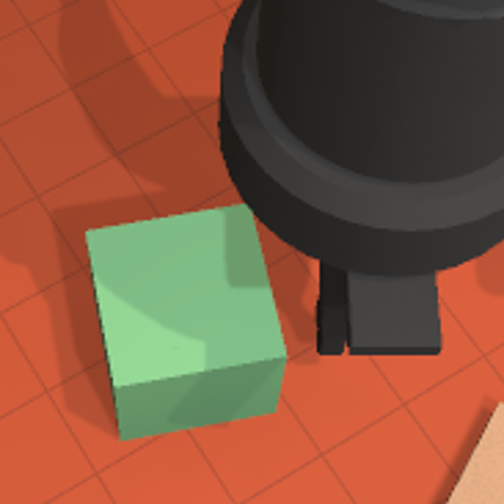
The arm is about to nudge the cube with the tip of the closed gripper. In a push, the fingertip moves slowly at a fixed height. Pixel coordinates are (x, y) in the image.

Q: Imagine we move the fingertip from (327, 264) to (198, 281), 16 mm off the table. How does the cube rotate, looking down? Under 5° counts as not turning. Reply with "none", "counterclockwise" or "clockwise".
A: counterclockwise
